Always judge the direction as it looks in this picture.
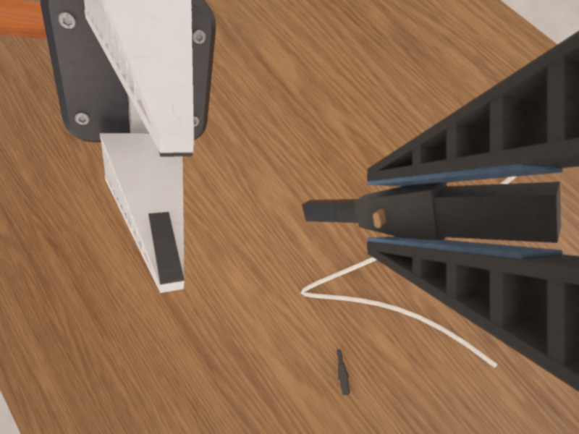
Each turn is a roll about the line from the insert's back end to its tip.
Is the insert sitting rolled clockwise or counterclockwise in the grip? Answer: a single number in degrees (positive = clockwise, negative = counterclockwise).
-20
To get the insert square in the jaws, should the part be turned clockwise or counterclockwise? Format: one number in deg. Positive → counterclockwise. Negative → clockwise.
-20
